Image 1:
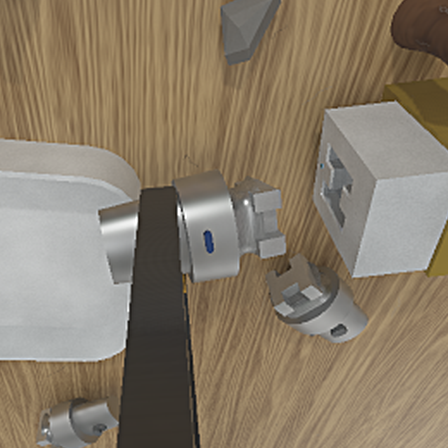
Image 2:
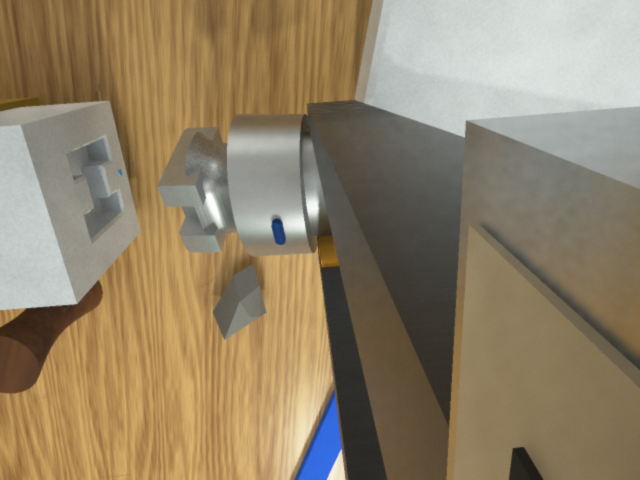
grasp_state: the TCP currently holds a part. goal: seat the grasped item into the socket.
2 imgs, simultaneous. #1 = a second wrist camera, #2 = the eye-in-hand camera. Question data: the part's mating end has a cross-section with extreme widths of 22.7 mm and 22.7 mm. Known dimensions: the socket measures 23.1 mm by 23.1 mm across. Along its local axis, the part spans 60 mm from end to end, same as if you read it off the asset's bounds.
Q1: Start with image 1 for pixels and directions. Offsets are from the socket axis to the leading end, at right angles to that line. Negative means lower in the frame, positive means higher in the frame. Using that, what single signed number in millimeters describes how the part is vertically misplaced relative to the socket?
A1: -6.8 mm
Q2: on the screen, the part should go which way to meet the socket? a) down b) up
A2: b
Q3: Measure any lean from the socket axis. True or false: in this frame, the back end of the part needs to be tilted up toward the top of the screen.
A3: True
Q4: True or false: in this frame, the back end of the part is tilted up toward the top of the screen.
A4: False
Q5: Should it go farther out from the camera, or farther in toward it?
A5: Farther out from the camera, 8.3 mm.
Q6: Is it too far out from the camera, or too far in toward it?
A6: Too far in toward the camera, 8.3 mm.
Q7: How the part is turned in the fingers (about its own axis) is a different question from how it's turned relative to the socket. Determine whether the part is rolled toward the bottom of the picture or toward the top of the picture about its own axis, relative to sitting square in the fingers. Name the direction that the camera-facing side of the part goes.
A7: Up
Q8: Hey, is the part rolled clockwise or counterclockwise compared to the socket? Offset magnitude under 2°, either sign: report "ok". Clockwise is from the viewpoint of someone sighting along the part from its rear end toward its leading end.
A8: Counterclockwise
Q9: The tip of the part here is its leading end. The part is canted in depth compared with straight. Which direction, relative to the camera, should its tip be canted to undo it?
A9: Toward the camera
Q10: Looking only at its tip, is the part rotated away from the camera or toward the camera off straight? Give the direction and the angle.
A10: Away from the camera, 7°
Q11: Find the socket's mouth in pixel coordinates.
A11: (335, 187)
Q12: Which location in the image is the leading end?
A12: (271, 213)
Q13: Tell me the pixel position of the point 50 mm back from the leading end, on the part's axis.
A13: (134, 241)
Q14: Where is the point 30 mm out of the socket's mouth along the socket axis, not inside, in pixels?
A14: (255, 197)
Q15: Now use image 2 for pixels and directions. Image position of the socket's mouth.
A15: (99, 186)
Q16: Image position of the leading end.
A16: (184, 190)
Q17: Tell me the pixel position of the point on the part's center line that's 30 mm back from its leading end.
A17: (299, 187)
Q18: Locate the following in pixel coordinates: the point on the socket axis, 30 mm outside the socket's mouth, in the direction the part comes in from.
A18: (206, 178)
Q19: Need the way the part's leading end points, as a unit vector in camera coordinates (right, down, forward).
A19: [-0.99, 0.02, 0.11]
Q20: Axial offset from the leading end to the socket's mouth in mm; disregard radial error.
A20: 26.5 mm
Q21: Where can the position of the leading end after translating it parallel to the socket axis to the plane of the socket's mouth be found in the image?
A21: (82, 198)
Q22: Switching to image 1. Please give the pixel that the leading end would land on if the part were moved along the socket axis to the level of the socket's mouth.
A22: (345, 205)
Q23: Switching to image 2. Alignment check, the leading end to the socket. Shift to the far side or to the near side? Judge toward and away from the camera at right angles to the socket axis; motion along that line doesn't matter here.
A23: Far side
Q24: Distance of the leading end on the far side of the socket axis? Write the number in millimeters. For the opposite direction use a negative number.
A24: -10.3
